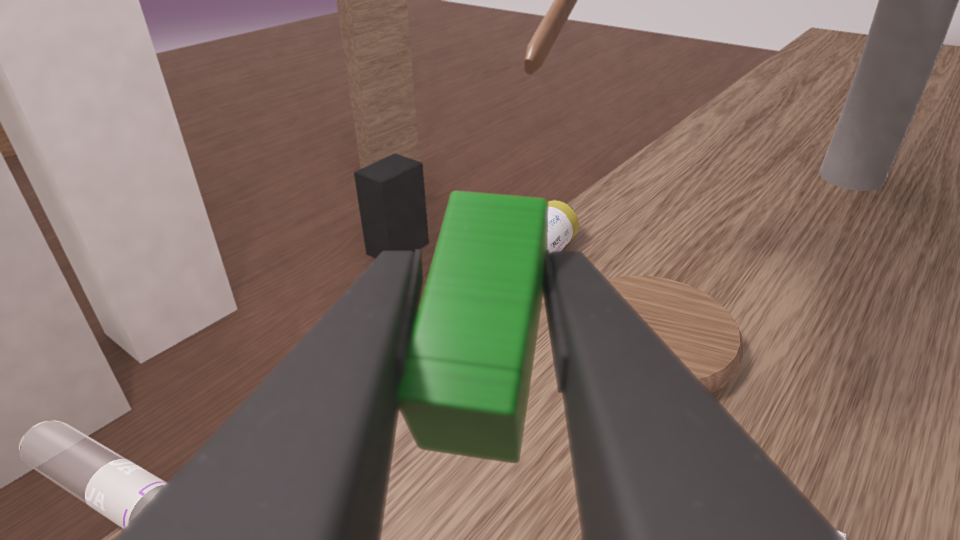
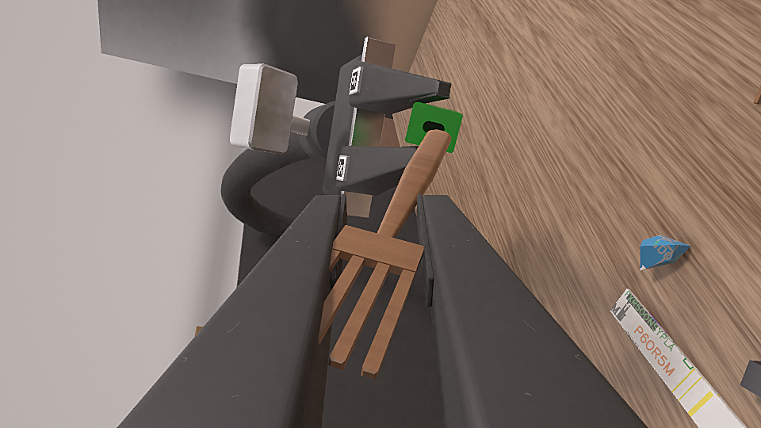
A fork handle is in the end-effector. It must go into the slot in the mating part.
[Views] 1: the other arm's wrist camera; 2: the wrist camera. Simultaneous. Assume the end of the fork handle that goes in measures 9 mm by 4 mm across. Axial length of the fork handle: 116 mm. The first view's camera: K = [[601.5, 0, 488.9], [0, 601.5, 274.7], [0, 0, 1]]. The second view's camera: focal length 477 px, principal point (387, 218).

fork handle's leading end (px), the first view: (528, 66)
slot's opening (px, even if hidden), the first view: (501, 233)
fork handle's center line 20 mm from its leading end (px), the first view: (556, 17)
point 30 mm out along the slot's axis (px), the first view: (521, 135)
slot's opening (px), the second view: (433, 128)
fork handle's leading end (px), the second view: (440, 133)
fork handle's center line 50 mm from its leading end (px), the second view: (411, 189)
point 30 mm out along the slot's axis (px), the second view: (434, 132)
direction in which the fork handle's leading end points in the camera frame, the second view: [0.26, -0.45, 0.85]
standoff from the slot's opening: 57.9 mm
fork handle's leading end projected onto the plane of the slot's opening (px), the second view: (438, 124)
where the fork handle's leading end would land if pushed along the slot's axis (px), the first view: (492, 237)
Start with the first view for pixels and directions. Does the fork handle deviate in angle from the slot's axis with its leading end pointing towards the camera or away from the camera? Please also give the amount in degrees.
away, 10°
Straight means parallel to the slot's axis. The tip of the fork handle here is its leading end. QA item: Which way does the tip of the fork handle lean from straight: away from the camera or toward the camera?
The tip leans 10° away from the camera.
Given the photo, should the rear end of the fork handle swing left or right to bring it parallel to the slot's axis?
left
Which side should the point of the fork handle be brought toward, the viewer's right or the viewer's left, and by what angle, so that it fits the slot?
The viewer's right, 14°
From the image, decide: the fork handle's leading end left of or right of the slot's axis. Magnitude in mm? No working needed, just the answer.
left, 1.7 mm
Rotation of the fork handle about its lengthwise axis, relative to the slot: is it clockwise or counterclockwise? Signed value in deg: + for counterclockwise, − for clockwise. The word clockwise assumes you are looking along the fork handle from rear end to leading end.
2
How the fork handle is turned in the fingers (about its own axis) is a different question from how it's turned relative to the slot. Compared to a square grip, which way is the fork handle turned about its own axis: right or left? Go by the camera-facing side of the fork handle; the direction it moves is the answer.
left
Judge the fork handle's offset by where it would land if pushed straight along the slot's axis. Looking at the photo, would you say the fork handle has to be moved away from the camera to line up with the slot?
No
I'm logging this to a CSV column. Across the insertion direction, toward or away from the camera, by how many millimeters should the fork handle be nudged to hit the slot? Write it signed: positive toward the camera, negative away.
2.0
